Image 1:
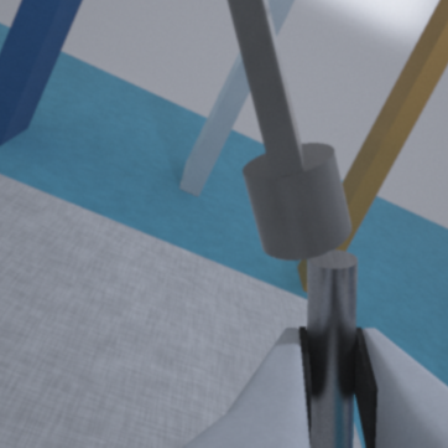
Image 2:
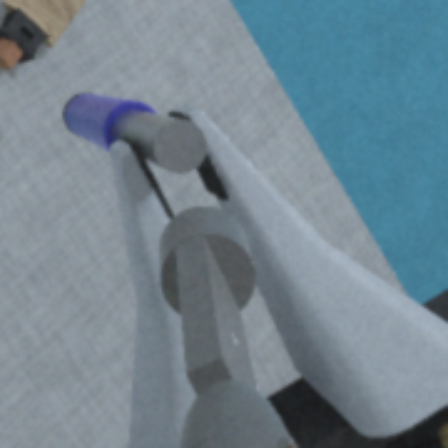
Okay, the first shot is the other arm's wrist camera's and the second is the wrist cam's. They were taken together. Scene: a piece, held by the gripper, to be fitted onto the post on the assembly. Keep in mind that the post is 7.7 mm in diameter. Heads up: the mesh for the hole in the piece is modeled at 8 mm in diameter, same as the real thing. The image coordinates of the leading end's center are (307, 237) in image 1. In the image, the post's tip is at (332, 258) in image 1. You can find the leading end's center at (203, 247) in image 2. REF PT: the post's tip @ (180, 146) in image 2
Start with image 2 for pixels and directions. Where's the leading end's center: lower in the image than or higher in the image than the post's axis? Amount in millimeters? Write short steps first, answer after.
Leading end at (203, 247), post at (180, 146)
Gap along the axis ≈ 7.8 mm
Pushed straight on, it lands at (191, 238)
Its miss has a component of 92.3 px down in the image
Scale that way ≈ 7.1 px/mm
Offset = 92.3 / 7.1 = 13.0 mm
=> 13.0 mm lower
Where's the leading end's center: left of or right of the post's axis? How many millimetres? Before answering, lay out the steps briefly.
Leading end at (203, 247), post at (180, 146)
Gap along the axis ≈ 7.8 mm
Pushed straight on, it lands at (191, 238)
Its miss has a component of 10.7 px right
Scale that way ≈ 6.94 px/mm
Offset = 10.7 / 6.94 = 1.5 mm
=> 1.5 mm right
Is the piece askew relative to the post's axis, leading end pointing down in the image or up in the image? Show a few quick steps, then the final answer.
Leading end at (203, 247)
30 mm back along its center line: (218, 349)
If it were straight, that would be at (264, 292)
The difference has a component of 58.1 px down in the image
At about 9.46 px/mm, that's 58.1 / 9.46 = 6.1 mm
Its tail end leans asin(6.1 / 30) = 12° that way, so its leading end points up in the image
=> Up
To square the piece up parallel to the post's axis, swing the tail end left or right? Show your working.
Leading end at (203, 247)
30 mm back along its center line: (218, 349)
If it were straight, that would be at (264, 292)
The difference has a component of 43.6 px left
At about 9.14 px/mm, that's 43.6 / 9.14 = 4.8 mm
Its tail end leans asin(4.8 / 30) = 9° that way, so its leading end points right
=> Right
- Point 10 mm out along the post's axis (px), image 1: (333, 195)
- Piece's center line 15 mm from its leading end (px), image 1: (280, 128)
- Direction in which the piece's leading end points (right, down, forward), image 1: [0.23, 0.95, 0.22]
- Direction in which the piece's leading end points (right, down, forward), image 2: [-0.01, -0.18, 0.98]
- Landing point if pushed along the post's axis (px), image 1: (306, 294)
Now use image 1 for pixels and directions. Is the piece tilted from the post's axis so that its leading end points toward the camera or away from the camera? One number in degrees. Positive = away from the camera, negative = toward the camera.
7
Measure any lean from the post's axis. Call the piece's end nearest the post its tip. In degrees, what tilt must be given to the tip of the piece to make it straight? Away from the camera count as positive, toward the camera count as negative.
-7°
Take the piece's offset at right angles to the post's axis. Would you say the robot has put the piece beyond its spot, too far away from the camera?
No
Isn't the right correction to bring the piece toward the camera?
No
